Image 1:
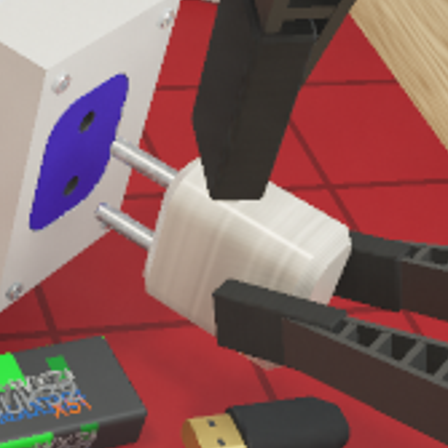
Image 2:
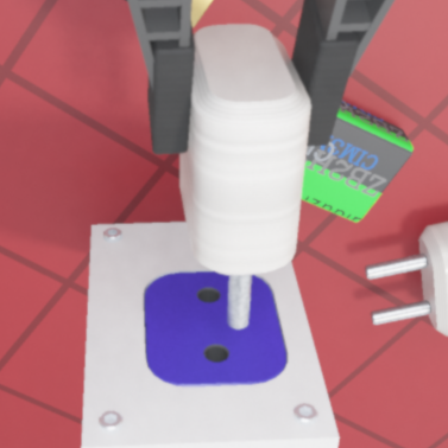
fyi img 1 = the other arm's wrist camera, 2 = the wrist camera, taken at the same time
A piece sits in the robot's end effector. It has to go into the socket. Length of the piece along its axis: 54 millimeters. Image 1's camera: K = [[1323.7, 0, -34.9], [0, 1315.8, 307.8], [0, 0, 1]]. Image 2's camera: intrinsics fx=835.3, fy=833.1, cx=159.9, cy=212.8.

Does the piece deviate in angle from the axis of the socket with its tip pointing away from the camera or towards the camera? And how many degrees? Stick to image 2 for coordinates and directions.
1° away

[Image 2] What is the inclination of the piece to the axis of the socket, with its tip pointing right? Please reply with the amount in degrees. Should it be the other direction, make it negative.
0

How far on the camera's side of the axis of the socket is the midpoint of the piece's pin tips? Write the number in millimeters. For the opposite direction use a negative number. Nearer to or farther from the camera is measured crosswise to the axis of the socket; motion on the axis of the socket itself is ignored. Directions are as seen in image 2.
1.2

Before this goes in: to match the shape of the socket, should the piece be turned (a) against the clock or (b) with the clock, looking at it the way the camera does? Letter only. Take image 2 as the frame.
b
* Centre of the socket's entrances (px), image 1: [78, 154]
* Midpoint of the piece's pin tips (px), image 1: [106, 178]
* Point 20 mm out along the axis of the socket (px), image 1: [149, 199]
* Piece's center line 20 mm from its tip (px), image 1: [180, 223]
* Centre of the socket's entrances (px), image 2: [212, 322]
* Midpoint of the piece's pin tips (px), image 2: [230, 292]
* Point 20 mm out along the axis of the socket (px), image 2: [214, 251]
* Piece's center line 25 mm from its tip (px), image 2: [235, 196]
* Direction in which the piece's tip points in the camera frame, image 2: [0.01, 0.81, 0.59]
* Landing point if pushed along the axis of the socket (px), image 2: [228, 327]
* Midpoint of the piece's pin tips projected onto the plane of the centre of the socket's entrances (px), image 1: [70, 155]

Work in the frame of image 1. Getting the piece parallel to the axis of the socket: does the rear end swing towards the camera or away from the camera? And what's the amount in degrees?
1° away

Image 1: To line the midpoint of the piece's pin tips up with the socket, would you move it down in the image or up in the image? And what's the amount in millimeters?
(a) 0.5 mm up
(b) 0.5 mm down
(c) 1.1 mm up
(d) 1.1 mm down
c
